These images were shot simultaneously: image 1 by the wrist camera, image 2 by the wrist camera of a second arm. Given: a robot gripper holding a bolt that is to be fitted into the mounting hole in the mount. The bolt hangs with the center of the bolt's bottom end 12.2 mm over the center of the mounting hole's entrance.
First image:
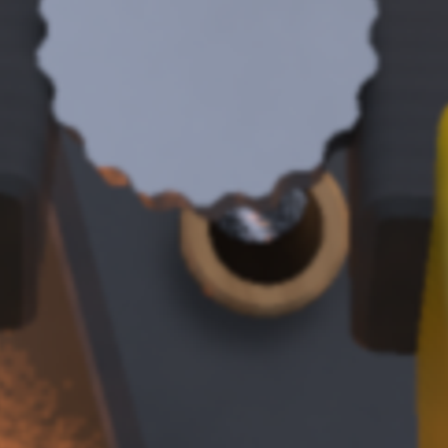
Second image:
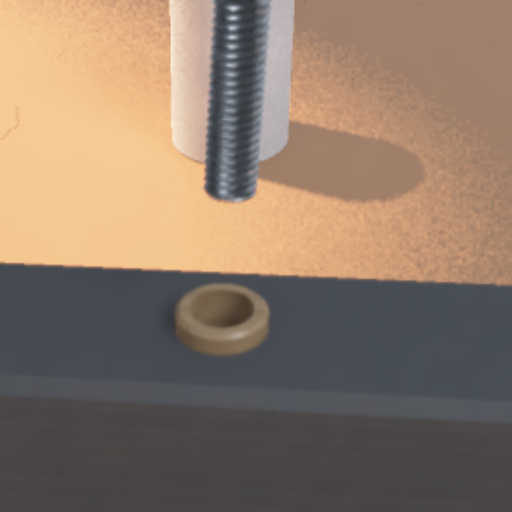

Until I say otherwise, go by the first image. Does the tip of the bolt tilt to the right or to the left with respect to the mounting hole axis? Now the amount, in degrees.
6° right
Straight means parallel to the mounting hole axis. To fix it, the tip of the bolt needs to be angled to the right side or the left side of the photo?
It needs to be angled to the left side.
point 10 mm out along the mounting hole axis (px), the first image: [278, 201]
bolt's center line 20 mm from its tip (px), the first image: [234, 120]
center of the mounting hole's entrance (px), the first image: [265, 226]
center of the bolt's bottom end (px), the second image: [230, 192]
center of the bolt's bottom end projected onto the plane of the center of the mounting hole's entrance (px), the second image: [228, 301]
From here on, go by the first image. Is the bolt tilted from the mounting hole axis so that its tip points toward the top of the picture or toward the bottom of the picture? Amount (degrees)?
1° down
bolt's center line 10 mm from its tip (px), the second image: [236, 86]
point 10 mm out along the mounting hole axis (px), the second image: [223, 219]
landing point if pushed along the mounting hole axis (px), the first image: [243, 222]
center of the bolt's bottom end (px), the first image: [256, 191]
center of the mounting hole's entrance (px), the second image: [221, 308]
